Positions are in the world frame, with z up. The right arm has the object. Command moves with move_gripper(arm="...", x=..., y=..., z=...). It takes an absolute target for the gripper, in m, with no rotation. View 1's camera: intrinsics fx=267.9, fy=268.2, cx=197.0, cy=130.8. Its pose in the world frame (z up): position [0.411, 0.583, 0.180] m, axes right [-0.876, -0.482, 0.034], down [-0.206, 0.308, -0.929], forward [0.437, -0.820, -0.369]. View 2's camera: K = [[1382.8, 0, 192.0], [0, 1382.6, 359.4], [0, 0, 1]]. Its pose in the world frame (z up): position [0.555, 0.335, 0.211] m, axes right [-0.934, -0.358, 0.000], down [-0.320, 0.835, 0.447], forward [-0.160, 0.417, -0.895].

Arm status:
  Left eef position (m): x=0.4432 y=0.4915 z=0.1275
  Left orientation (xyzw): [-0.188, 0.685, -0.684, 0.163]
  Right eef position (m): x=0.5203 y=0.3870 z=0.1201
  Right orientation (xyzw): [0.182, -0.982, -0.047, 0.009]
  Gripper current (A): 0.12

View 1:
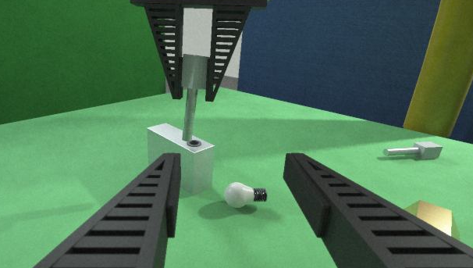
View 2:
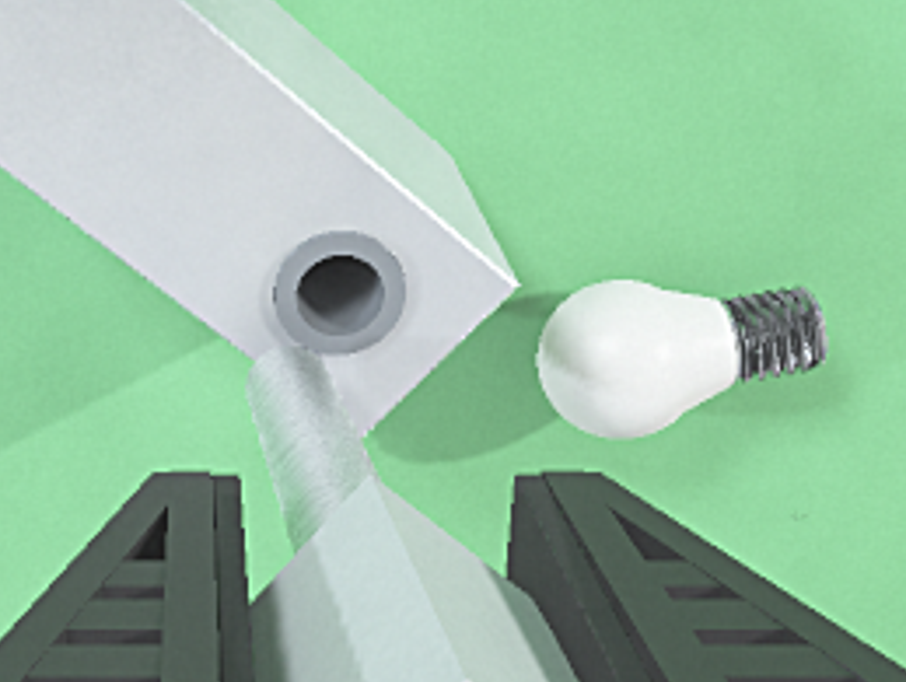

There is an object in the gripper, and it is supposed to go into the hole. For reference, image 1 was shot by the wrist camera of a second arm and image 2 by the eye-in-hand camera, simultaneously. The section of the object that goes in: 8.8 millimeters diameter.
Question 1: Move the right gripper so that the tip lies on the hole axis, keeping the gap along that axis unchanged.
move_gripper(arm="right", x=0.5179, y=0.3778, z=0.1201)
